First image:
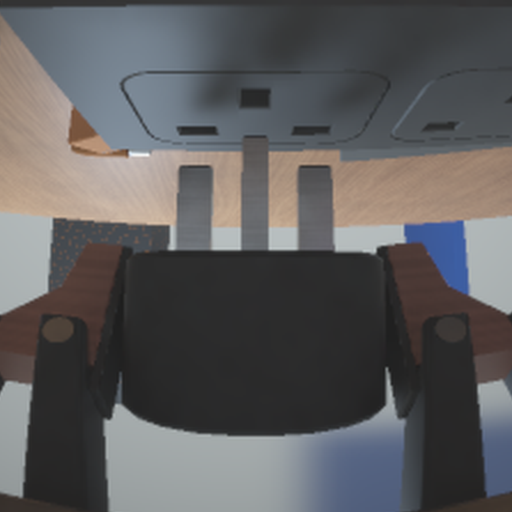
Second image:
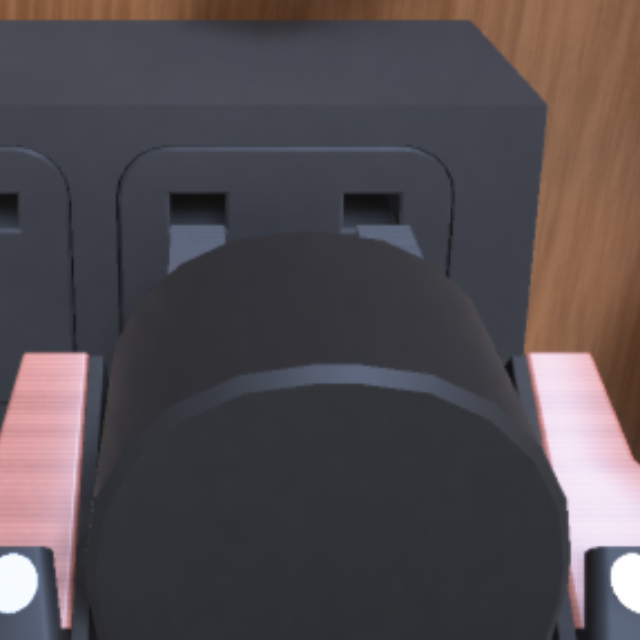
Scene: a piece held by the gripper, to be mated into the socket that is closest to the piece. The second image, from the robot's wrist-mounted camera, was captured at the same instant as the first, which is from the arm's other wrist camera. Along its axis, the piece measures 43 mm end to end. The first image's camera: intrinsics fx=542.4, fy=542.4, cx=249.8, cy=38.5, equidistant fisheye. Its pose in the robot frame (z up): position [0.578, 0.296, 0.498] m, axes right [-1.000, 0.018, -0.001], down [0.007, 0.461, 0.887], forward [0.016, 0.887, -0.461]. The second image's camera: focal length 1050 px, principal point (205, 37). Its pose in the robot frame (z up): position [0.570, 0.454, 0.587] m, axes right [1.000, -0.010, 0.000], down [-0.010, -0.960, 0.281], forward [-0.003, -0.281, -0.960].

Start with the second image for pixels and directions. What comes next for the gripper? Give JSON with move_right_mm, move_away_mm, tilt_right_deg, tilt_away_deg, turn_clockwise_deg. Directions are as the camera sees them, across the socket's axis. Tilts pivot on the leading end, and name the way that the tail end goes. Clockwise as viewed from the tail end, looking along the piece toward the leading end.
{"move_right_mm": 0.0, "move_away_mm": 0.1, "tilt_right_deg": 0, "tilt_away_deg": 0, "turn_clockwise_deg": 0}
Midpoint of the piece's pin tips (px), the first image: (255, 154)
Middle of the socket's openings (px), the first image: (255, 114)
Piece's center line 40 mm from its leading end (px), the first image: (254, 391)
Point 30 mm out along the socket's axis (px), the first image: (255, 288)
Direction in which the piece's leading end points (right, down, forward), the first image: [0.01, -0.89, 0.46]
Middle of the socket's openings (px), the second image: (283, 280)
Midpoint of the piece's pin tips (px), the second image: (287, 308)
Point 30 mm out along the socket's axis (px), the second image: (304, 428)
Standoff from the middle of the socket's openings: 7 mm
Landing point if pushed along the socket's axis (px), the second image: (283, 279)
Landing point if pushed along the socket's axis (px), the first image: (255, 114)

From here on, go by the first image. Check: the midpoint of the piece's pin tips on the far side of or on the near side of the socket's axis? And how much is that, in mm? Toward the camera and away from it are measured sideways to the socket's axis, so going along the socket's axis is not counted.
0 mm
